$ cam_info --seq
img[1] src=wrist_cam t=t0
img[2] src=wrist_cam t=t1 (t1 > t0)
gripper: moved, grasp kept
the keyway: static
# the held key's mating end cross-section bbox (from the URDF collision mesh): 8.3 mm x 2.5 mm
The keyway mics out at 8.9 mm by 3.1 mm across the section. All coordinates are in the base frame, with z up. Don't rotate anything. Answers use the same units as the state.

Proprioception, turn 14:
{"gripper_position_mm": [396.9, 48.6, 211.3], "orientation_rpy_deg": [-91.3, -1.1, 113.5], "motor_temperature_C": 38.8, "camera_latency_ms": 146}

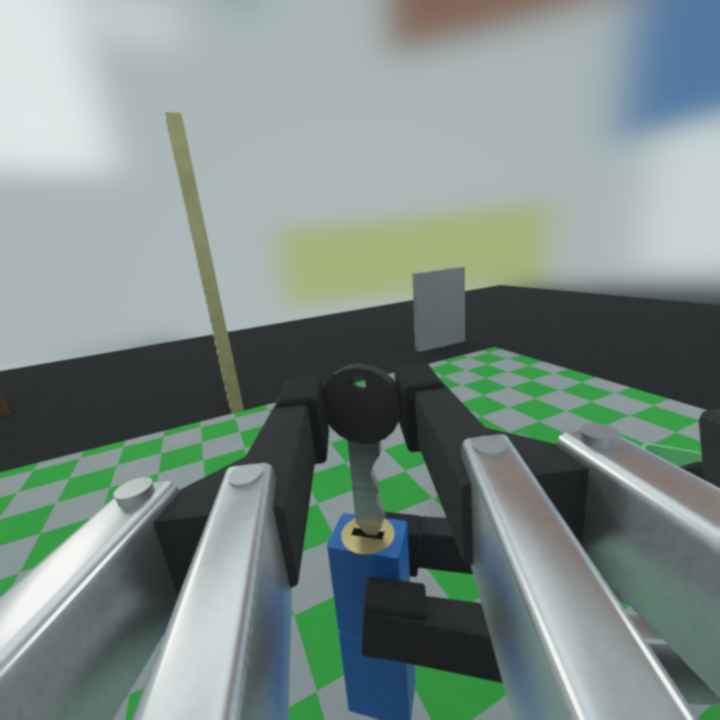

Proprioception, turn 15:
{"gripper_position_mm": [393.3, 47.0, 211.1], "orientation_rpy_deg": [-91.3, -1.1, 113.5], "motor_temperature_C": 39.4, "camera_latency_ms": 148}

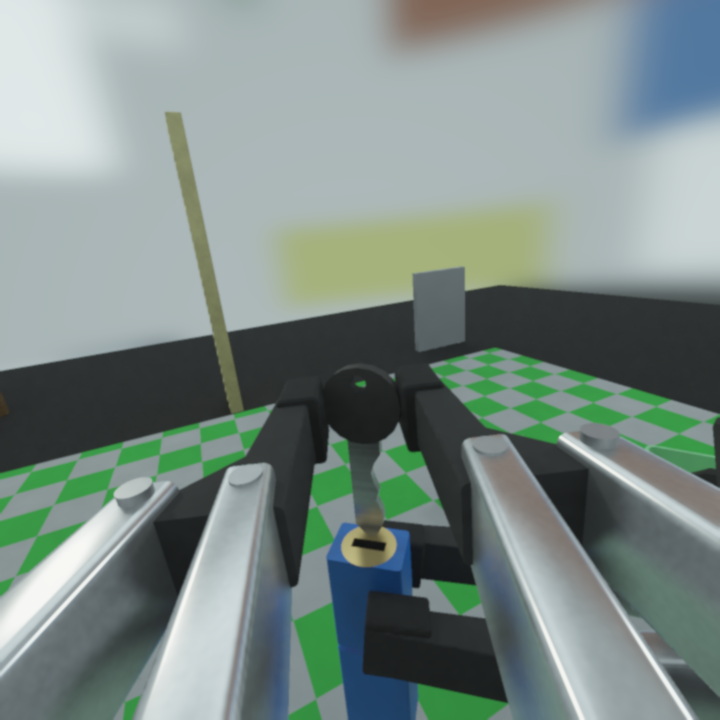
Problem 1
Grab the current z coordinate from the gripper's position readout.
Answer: 211.1 mm
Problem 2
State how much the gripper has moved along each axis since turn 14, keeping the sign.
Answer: [-3.6, -1.6, -0.2]
